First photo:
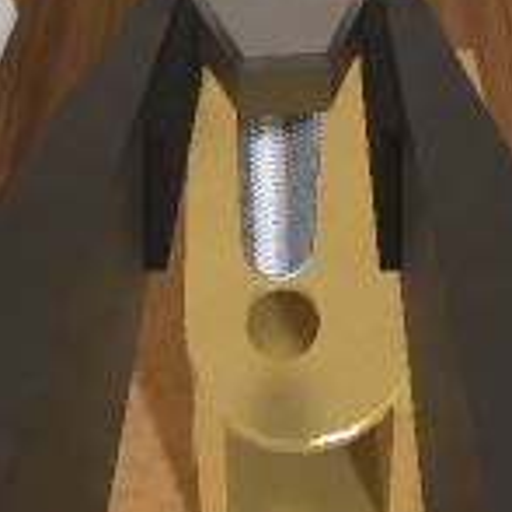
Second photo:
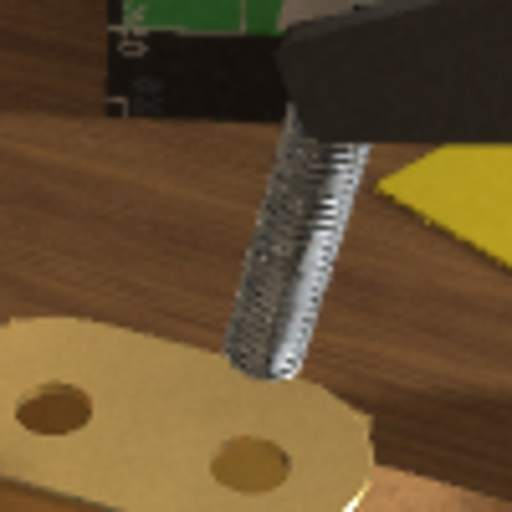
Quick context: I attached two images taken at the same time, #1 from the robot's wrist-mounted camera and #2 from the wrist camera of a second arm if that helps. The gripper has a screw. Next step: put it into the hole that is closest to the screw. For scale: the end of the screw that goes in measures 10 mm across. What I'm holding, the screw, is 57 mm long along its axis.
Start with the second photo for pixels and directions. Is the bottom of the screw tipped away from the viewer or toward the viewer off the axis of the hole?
Away
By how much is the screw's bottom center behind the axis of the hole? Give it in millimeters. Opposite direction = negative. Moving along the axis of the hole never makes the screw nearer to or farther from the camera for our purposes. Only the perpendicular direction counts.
-1
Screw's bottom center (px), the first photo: (278, 240)
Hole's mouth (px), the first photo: (282, 319)
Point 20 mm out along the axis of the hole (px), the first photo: (281, 227)
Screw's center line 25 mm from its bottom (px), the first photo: (279, 145)
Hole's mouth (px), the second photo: (249, 464)
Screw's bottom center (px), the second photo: (261, 355)
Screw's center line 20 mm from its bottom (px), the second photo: (299, 229)
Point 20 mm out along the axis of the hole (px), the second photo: (257, 342)
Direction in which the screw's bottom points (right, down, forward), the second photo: [-0.18, 0.80, 0.57]
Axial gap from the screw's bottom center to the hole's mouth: 18 mm
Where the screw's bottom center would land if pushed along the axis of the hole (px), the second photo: (253, 468)
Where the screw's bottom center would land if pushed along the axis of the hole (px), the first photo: (279, 324)
